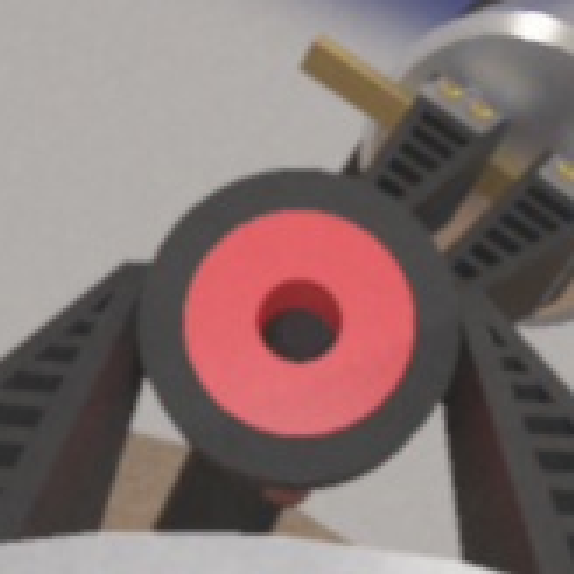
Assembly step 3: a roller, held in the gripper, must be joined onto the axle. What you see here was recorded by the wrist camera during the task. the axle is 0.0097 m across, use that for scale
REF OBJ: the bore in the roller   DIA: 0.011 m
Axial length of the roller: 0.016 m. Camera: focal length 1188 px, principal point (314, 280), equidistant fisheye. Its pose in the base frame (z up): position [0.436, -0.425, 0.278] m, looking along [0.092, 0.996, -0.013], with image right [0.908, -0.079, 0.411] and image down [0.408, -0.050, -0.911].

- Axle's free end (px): (306, 330)
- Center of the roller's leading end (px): (297, 345)
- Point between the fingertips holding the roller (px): (299, 323)
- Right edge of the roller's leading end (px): (442, 363)
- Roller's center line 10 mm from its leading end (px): (298, 330)
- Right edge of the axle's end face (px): (332, 333)
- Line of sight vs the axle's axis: 18 degrees
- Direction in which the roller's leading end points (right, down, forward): [-0.03, 0.25, 0.97]
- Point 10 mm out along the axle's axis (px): (309, 307)
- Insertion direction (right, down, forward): [-0.05, 0.35, 0.94]
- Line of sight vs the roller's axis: 11 degrees
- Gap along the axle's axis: 3.0 mm
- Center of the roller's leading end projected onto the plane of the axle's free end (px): (296, 351)
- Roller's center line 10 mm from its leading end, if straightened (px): (300, 322)
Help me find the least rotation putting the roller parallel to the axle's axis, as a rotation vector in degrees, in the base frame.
[-6, 1, -2]
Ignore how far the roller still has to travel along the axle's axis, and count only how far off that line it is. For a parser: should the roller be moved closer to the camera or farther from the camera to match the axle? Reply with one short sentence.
It should be moved farther from the camera.
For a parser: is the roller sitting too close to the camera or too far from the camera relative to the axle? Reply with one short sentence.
It is too close to the camera.
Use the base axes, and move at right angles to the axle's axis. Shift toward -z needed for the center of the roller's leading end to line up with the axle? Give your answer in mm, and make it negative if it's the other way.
-3.3
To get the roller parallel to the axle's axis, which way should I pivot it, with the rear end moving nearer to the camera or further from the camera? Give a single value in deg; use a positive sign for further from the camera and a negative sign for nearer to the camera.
6
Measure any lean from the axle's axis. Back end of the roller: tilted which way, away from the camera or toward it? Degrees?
Toward the camera, 6°
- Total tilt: 6 degrees
